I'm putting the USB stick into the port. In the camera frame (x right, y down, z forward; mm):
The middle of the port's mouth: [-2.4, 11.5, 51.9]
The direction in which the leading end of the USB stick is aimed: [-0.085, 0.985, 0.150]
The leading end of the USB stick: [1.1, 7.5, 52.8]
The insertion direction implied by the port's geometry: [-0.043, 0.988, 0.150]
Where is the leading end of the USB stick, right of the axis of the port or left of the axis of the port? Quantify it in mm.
3.3 mm right

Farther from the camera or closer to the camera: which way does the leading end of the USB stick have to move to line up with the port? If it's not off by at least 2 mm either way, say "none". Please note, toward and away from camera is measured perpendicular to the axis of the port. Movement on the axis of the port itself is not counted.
none

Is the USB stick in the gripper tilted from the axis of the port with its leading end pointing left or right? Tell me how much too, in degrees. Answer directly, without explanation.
2° left
